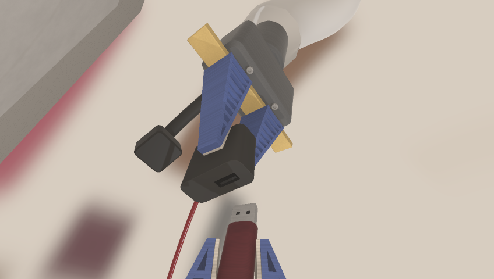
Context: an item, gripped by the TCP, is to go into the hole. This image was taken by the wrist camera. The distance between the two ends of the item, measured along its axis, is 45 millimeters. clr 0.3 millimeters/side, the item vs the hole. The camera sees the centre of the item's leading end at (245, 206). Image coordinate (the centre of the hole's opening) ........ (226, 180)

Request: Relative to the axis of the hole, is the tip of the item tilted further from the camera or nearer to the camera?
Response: Further
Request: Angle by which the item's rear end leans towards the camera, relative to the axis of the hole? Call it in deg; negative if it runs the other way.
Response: 5
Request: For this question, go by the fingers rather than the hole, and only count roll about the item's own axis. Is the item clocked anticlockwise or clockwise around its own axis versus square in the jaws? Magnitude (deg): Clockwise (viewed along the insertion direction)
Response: Anticlockwise, 18°
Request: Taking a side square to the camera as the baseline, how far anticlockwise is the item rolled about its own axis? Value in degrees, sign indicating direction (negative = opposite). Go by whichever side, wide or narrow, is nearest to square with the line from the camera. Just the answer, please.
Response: 22
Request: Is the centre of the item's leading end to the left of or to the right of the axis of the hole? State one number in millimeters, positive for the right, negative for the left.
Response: 11
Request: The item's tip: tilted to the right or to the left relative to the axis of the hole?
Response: Right
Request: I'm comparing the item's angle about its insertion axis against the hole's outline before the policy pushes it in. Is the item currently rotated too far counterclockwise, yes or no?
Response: No.
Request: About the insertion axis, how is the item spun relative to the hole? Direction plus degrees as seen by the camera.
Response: CW 18°
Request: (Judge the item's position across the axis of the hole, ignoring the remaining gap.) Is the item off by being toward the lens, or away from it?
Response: Away from the lens, 14 mm.
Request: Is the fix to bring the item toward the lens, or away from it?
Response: Toward the lens, 14 mm.
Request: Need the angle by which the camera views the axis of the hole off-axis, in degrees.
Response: 48°
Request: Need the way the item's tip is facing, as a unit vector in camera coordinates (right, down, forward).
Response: [0.11, -0.53, 0.84]
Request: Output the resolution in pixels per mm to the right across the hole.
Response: 2.1
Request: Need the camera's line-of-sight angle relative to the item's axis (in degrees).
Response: 49°
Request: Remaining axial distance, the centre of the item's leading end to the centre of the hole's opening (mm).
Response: 3 mm
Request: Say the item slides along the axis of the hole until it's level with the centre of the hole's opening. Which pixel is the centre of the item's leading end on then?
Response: (246, 201)
